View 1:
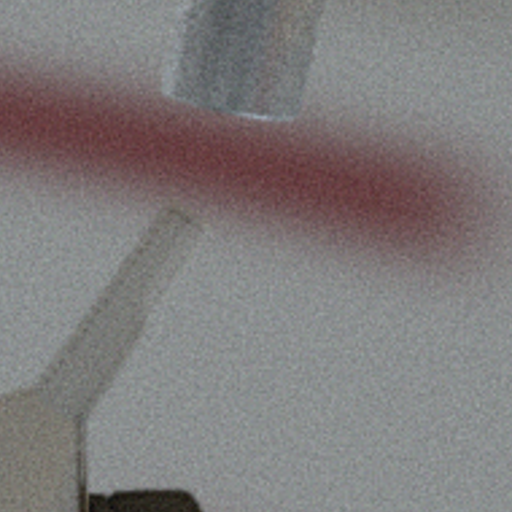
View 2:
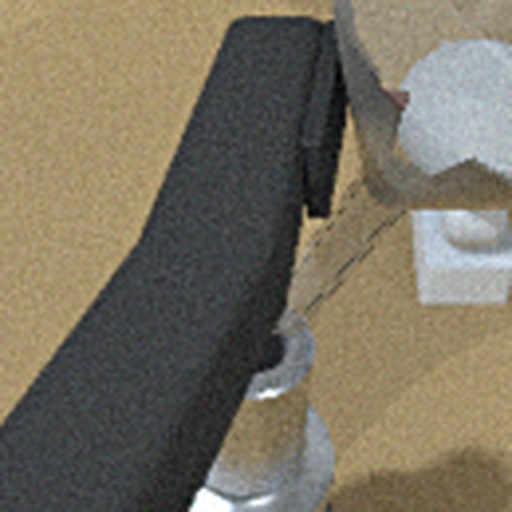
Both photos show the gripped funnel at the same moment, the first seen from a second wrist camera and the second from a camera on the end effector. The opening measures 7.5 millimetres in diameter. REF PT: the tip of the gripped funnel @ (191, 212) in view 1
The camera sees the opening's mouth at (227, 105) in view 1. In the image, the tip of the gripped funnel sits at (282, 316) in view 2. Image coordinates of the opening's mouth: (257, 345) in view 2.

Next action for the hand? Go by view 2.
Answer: Swing the gripped funnel's rear end 23 degrees left and 3 degrees farther from the camera, pivoting on its tip. Shift the gripped funnel 2 mm left and 5 mm farther from the camera. Then slide it straight in.
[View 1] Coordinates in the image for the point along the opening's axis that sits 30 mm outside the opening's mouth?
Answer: (166, 379)
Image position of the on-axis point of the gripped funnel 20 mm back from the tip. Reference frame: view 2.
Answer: (372, 205)
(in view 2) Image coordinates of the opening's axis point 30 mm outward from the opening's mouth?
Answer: (277, 150)
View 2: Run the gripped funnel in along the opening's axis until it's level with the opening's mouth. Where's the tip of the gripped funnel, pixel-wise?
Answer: (275, 380)
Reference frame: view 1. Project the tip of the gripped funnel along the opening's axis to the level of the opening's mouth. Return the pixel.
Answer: (213, 109)
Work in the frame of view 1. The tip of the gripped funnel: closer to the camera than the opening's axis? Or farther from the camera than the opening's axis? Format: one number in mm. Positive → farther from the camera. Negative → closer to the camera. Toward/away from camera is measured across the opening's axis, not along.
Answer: -5
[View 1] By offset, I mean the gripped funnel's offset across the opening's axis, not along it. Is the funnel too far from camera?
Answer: No
